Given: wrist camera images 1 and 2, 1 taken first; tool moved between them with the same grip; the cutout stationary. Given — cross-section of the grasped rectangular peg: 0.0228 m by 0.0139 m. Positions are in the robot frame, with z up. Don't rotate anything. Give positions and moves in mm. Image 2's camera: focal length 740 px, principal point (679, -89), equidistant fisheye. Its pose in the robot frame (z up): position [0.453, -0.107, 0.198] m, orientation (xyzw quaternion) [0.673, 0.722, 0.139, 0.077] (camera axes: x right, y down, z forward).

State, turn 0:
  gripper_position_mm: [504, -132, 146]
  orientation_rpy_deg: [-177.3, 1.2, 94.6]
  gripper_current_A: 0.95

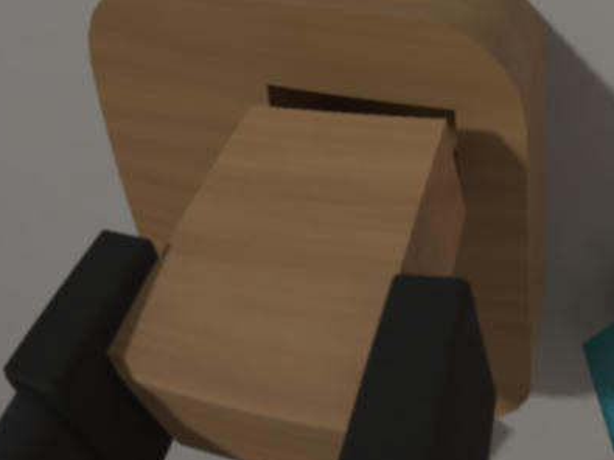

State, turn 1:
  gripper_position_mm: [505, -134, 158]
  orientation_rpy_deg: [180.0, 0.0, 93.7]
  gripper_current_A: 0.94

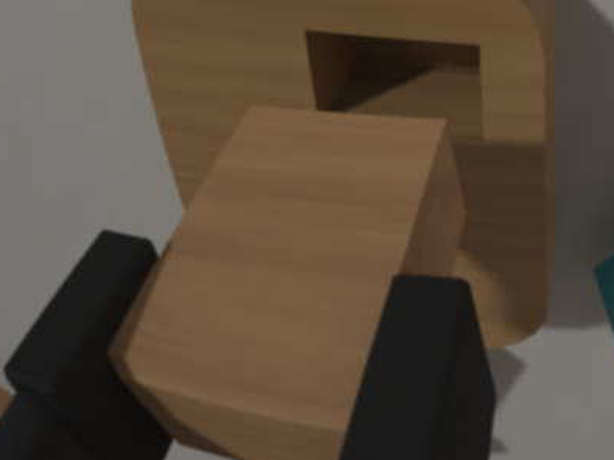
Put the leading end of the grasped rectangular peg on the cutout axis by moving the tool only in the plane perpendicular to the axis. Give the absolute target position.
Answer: [505, -134, 158]
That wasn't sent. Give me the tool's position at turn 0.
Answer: [504, -132, 146]
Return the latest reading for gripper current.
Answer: 0.94 A
